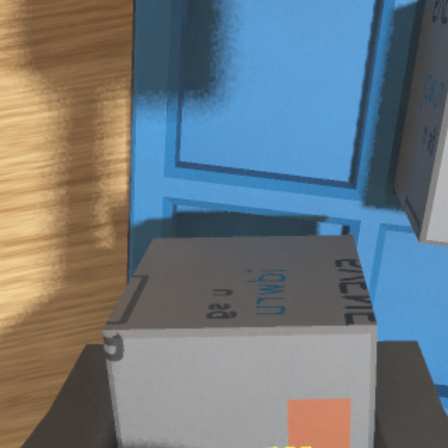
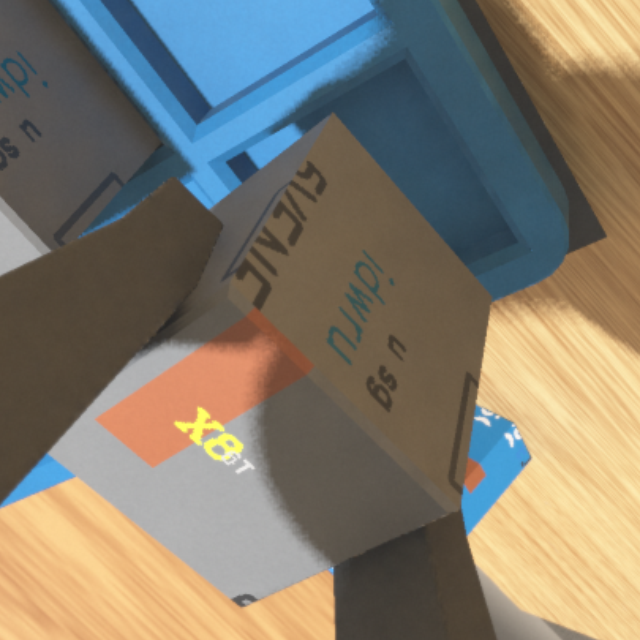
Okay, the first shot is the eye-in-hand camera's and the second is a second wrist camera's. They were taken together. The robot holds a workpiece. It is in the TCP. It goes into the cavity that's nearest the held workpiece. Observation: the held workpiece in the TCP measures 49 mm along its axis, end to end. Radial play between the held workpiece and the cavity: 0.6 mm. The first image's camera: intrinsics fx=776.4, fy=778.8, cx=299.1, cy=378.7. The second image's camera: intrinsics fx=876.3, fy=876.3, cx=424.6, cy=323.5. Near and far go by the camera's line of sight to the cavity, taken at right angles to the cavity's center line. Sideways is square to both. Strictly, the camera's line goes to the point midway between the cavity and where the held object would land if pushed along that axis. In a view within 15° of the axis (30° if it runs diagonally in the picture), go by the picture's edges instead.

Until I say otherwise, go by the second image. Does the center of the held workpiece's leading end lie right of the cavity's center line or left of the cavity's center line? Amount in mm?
Left, 3 mm
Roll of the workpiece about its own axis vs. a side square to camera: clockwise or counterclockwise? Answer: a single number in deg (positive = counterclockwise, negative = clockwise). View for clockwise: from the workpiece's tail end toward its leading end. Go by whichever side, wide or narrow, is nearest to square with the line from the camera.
-27
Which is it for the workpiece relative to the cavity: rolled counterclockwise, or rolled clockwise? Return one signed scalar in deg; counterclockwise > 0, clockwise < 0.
+8
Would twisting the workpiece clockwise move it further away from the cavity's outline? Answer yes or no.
No
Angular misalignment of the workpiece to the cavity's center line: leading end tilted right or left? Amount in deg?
Right, 1°
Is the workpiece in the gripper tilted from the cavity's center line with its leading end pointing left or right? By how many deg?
Right, 1°
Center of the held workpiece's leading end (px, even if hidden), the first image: (257, 327)
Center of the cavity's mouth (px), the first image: (253, 302)
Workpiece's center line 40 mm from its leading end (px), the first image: (248, 421)
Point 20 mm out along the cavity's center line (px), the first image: (247, 335)
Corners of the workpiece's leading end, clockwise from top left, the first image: (159, 241), (347, 238), (345, 404), (175, 408)
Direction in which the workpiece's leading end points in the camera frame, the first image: [-0.01, -0.44, 0.90]
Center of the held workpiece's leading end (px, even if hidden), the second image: (328, 266)
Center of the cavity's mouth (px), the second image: (370, 207)
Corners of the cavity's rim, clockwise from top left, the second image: (221, 166), (403, 62), (518, 247), (344, 324)
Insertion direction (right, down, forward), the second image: [0.13, -0.59, 0.80]
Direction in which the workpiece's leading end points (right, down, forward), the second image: [0.14, -0.57, 0.81]
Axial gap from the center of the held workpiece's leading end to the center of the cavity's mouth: 21 mm
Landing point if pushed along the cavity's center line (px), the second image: (353, 204)
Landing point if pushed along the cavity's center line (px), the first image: (262, 292)
